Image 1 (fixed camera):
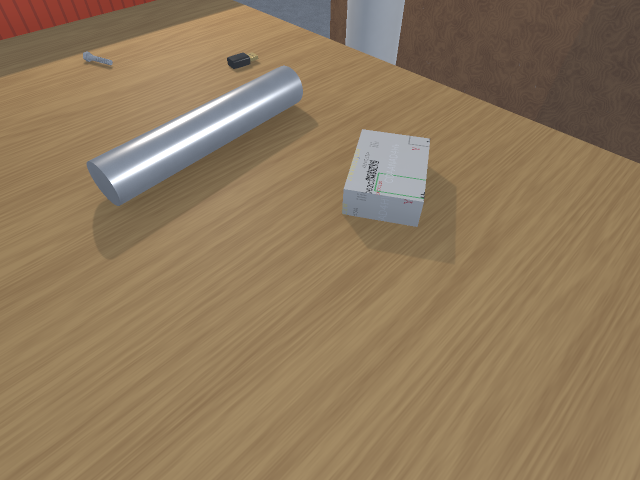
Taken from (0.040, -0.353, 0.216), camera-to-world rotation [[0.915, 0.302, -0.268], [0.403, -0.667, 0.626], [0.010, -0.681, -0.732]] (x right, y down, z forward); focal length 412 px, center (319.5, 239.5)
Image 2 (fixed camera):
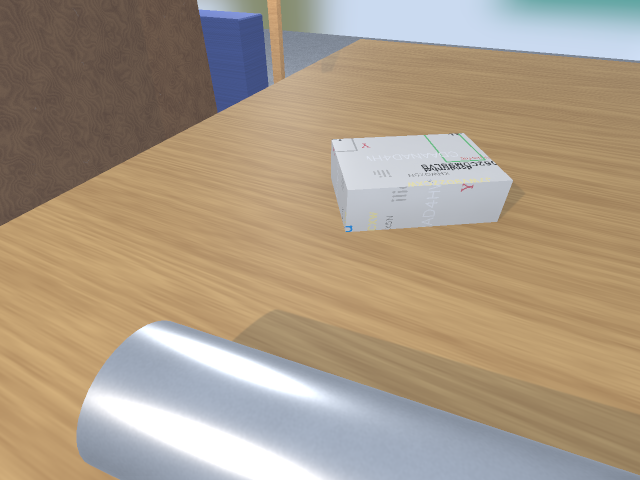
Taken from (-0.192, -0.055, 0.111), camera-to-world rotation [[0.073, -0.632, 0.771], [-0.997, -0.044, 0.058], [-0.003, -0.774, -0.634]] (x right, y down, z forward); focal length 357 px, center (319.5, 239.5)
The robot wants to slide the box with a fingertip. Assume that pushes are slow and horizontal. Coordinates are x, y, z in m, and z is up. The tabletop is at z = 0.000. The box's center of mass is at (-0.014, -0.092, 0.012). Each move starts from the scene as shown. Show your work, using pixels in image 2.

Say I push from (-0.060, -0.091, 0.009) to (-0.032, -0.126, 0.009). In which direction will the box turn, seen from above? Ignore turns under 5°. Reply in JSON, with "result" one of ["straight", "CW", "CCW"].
Center of mass: (409, 178)
Path: (417, 234) to (478, 203)
Looking along the push, its line passes 0.035 m right of the center of mass.
Pushing on the right turns it counterclockwise.
Answer: {"result": "CCW"}

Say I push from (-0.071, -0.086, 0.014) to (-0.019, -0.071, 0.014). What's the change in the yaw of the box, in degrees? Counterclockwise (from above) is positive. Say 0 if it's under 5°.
Center of mass: (409, 178)
Path: (410, 241) to (372, 179)
Looking along the push, its line passes 0.022 m left of the center of mass.
Pushing on the left turns it clockwise.
Answer: -33

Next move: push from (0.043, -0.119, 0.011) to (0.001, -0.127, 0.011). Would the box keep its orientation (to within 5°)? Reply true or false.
Center of mass: (409, 178)
Path: (439, 139) to (467, 169)
Looking along the push, its line passes 0.037 m left of the center of mass.
Pushing on the left turns it clockwise.
Answer: false

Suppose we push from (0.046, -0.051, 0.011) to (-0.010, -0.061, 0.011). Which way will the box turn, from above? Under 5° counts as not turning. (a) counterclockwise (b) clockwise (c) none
Center of mass: (409, 178)
Path: (338, 134) to (353, 175)
Looking along the push, its line passes 0.030 m right of the center of mass.
Pushing on the right turns it counterclockwise.
Answer: a
